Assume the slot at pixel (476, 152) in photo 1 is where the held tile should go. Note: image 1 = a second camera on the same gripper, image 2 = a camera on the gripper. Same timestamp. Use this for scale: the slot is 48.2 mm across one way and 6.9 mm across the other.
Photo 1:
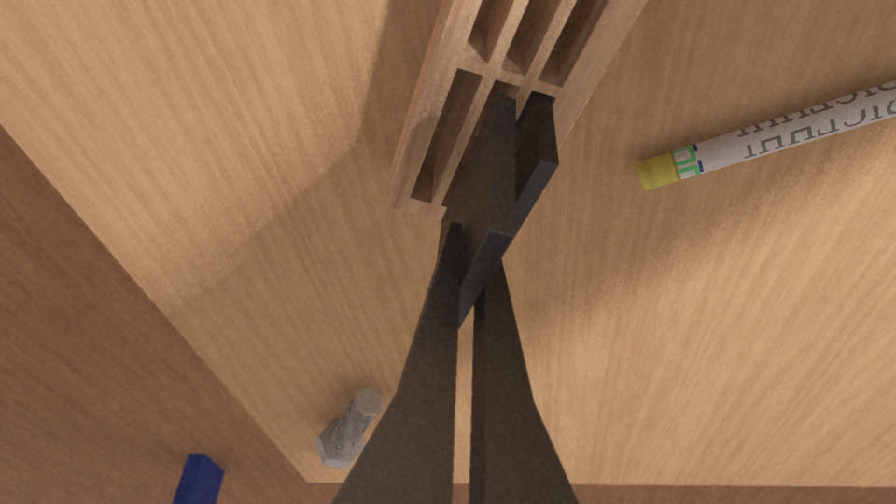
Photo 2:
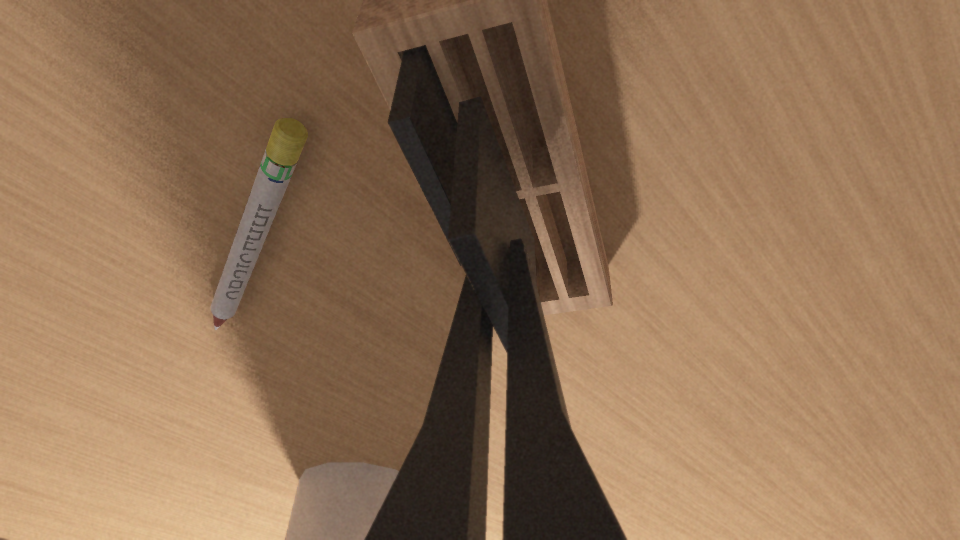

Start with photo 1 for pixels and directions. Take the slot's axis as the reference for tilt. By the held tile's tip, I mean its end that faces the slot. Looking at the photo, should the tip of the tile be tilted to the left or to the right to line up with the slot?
To the left.

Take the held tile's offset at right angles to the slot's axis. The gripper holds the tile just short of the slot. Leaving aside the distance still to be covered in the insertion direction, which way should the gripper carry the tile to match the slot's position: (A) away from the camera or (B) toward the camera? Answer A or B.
A

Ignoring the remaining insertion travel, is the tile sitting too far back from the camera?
No.
